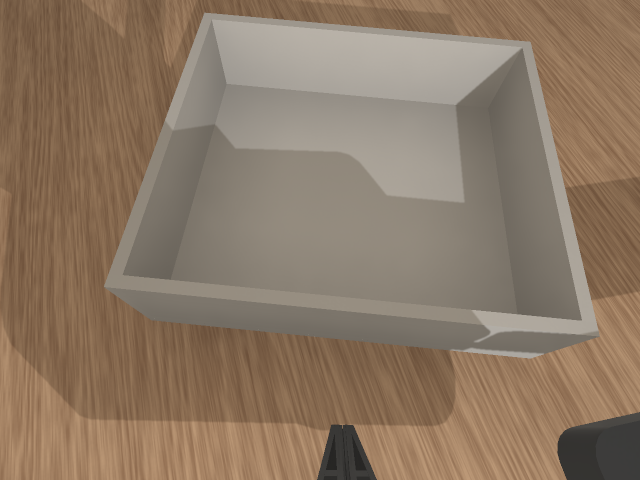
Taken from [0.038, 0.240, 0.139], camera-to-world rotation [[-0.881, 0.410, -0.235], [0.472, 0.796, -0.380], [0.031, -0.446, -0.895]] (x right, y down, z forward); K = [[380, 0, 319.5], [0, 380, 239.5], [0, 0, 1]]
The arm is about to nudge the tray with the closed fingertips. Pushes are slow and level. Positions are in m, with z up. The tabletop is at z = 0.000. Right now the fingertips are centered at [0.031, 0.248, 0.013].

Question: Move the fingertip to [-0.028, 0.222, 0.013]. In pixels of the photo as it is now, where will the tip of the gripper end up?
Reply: [448, 283]

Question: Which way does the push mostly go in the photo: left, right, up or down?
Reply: up

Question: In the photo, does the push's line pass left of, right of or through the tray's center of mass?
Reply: Right of it

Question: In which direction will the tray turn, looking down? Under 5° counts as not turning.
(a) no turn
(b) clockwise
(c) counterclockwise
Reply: c
